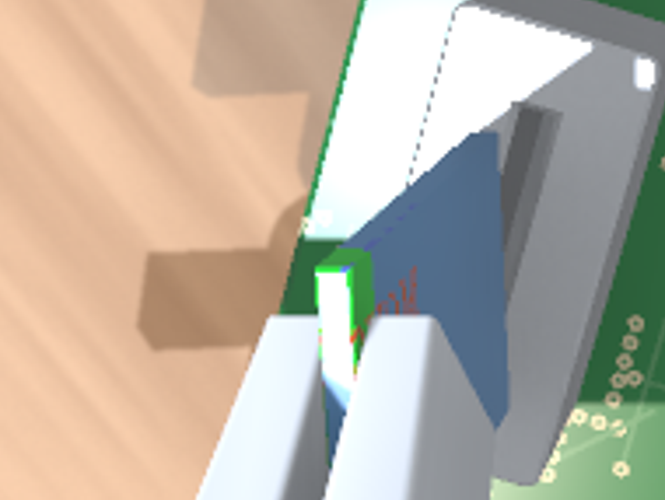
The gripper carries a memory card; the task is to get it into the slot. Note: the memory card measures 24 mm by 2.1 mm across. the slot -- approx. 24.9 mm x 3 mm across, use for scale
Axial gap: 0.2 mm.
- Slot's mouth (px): [496, 252]
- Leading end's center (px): [491, 270]
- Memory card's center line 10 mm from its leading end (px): [455, 317]
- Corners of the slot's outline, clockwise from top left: [518, 107], [553, 118], [475, 392], [441, 382]
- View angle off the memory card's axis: 25°

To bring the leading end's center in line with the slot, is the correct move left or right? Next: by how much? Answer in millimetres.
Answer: Right, 0.4 mm

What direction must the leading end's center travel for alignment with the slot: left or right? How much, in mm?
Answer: Right, 0.4 mm

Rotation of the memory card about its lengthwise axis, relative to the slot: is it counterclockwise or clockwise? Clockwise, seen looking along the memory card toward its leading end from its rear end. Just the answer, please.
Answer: Counterclockwise

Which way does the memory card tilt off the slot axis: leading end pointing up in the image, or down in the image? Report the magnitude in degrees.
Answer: 0°

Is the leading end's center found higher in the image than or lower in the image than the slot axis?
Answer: Lower

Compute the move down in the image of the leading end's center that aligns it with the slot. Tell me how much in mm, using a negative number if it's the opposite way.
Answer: -1.5
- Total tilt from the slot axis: 0°
